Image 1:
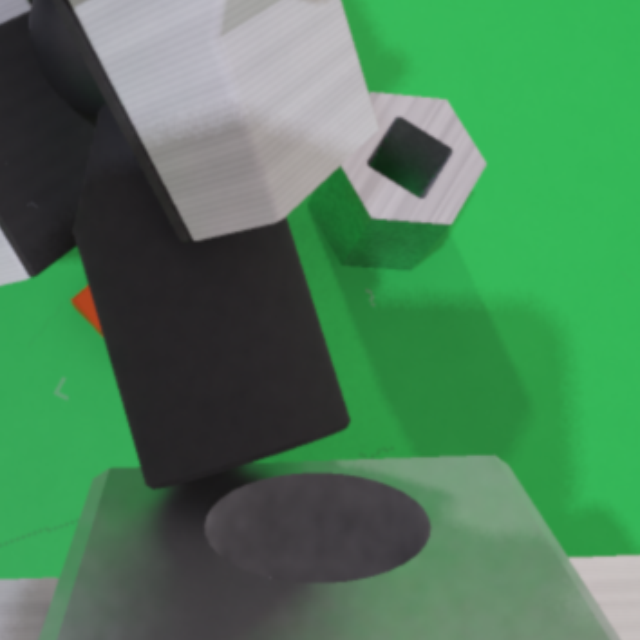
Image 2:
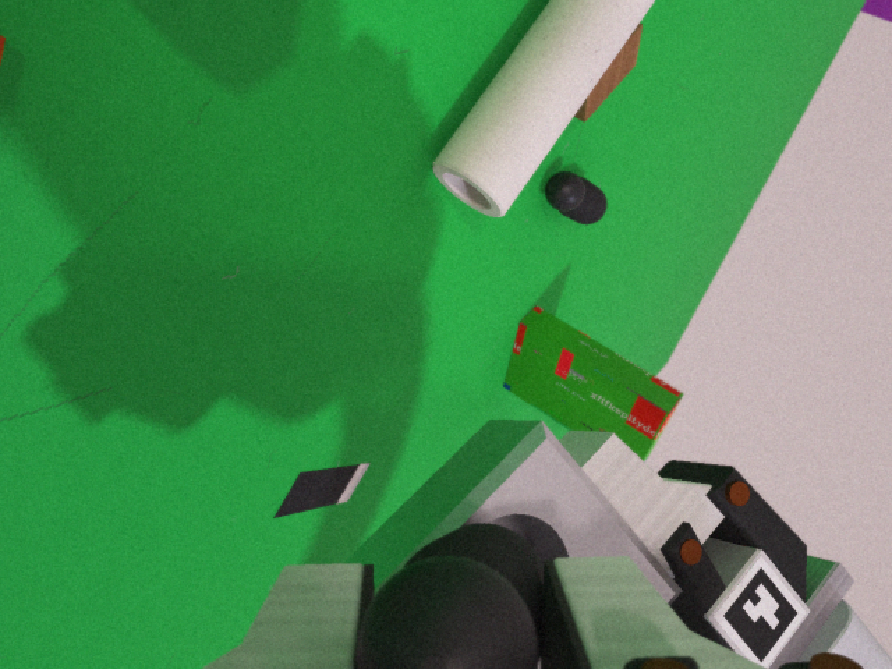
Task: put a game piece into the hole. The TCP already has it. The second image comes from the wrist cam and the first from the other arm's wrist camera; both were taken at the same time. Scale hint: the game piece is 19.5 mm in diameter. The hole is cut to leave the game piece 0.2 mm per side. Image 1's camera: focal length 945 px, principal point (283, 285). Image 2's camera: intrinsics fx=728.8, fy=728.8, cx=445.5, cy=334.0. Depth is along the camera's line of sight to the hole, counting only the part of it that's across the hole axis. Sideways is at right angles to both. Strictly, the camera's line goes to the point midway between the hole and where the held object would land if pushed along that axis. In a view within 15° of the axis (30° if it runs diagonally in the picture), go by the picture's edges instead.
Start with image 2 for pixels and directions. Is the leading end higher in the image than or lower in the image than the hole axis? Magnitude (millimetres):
4.0 mm lower
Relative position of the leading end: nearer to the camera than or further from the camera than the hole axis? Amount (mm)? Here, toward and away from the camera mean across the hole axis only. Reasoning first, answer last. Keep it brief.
Image 2: leading end at (484, 588), hole at (516, 576)
Image 1: leading end at (250, 457), hole at (317, 521)
Let g be the gap along the axis, d the offset away from image 2's camera, and s the offset downward in image 2
s ≈ 4.0 mm
In image 2 it looks -3.7 mm out along the axis: 0.44 g + 0.9 d - 0.03 s = -3.7
In image 1 it looks 5.6 mm out along the axis: 0.88 g - 0.44 d - 0.18 s = 5.6
Solving: g = 4.2 mm, d = -6.0 mm
So: 6.0 mm nearer
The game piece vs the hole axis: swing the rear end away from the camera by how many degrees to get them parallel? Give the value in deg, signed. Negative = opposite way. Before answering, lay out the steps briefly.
Leading end at (484, 588)
30 mm back along its center line: (462, 625)
If it were straight, that would be at (579, 646)
The difference has a component of 101.9 px nearer to the camera
At about 8.0 px/mm, that's 101.9 / 8.0 = 12.7 mm
Its rear end leans asin(12.7 / 30) = 25° that way, so its leading end points further from the camera
So: 25
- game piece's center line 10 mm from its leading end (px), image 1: (219, 353)
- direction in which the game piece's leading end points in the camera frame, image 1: [0.30, 0.95, -0.12]
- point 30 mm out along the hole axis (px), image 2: (615, 626)
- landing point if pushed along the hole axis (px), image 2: (474, 582)
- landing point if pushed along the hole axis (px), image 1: (251, 500)
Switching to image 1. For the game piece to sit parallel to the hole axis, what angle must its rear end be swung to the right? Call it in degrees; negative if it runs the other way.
16
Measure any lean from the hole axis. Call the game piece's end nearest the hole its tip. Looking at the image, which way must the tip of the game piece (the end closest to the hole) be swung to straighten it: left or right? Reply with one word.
left
